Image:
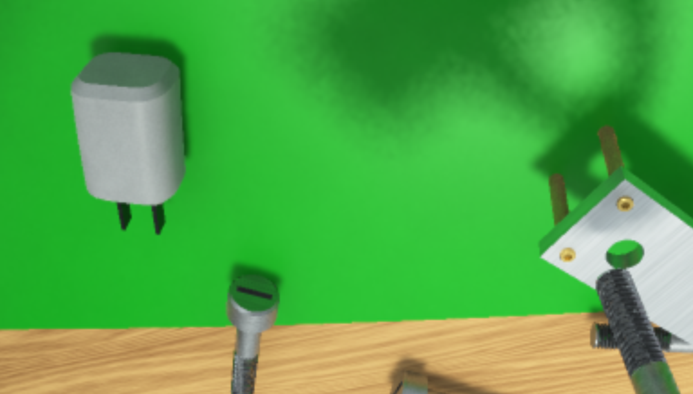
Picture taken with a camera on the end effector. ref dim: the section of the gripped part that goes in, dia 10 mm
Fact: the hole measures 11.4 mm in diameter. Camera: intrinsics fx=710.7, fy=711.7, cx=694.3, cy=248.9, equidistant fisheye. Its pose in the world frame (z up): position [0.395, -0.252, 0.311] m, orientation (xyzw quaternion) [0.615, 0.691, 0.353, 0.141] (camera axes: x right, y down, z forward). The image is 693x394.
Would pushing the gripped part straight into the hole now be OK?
Not yet. Tilt the gripped part's rear end 7° left and 7° toward the camera, pivoting on its tip. Shift the gripped part 5 mm right and 11 mm away from the camera. Then push it straight in.
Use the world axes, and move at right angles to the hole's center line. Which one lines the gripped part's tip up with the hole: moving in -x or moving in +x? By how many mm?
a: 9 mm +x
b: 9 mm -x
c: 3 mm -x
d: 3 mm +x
a
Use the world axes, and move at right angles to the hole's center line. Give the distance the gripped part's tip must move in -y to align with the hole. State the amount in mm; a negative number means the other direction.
-8
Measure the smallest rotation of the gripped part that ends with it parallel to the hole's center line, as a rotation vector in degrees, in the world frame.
[8, -5, 0]
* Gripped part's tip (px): x=612, y=280
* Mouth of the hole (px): x=624, y=254
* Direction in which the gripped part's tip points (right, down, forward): [-0.36, -0.71, 0.61]
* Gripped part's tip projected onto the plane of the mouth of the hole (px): x=601, y=231
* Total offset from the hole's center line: 12 mm
